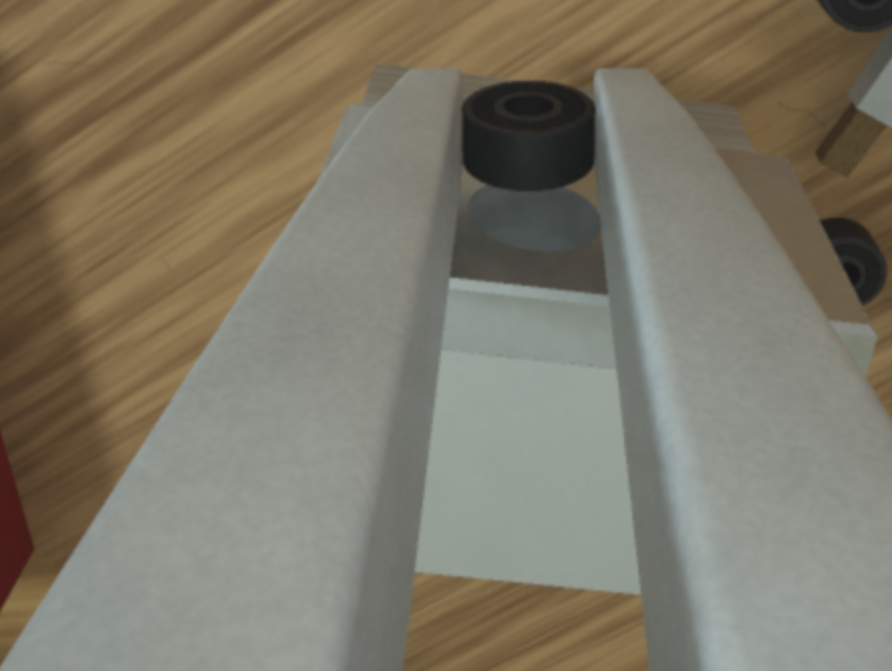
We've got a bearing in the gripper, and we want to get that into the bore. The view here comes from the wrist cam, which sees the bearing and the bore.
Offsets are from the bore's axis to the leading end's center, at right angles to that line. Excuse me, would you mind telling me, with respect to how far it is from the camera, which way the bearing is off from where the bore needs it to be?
Too far from the camera
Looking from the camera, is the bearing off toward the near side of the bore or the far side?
Far side
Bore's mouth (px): x=534, y=213
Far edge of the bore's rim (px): x=539, y=180
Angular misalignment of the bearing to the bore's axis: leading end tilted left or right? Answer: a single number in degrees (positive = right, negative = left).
8
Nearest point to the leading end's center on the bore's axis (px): x=541, y=172
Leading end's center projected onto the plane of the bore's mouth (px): x=522, y=199
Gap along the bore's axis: 6 mm
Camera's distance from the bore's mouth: 14.6 cm
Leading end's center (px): x=528, y=159
